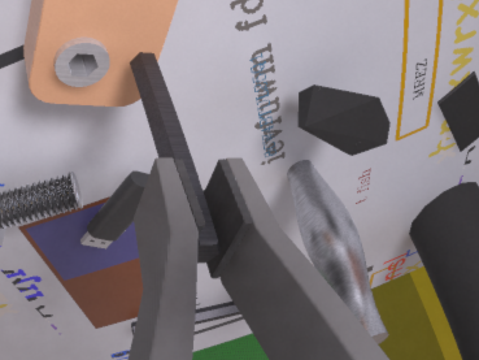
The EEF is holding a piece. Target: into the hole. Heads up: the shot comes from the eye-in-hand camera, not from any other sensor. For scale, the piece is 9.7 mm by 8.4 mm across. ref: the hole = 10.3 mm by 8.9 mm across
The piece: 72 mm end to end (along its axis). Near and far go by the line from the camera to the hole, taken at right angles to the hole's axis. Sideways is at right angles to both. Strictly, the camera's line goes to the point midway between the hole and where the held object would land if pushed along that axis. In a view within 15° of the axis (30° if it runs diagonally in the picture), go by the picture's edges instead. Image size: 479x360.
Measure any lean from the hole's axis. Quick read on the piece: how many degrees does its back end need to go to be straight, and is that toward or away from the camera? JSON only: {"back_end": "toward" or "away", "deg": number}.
{"back_end": "away", "deg": 2}
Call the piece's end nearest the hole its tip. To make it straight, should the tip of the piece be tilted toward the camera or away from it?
The tip should be tilted 2° toward the camera.
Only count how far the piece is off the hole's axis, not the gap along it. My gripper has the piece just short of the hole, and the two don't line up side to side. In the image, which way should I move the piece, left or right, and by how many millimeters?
Left, 18.5 mm
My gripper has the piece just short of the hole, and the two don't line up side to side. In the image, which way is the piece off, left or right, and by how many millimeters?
Right, 18.5 mm
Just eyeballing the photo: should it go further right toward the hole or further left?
It should go further left.
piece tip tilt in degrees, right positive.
2
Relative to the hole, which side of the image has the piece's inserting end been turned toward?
Right
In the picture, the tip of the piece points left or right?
right
